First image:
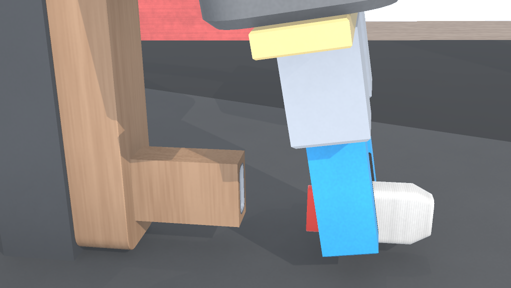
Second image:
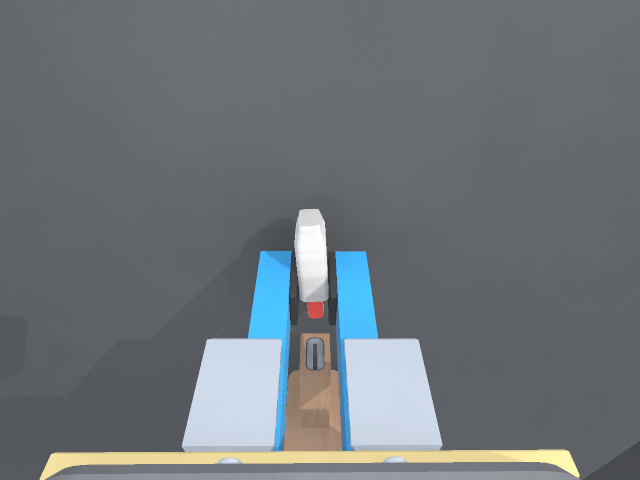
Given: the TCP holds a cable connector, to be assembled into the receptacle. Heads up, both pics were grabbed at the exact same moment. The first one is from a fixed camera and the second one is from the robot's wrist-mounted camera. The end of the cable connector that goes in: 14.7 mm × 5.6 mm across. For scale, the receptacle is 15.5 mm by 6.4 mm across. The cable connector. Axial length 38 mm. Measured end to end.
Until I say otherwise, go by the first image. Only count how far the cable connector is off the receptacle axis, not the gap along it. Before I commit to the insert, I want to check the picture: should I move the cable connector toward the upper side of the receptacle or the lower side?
Move it toward the upper side in the picture.
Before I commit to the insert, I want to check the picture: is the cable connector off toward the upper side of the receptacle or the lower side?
It's off toward the lower side in the picture.
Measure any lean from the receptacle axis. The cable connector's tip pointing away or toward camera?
toward
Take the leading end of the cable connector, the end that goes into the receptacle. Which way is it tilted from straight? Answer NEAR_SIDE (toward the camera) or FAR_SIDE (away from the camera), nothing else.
NEAR_SIDE
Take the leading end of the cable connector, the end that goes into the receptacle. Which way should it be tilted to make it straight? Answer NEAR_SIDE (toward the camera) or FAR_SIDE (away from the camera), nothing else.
FAR_SIDE
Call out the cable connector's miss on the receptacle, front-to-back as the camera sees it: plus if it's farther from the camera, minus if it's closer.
+2.1 mm
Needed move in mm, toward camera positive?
2.1 mm
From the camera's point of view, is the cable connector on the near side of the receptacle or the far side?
The far side.
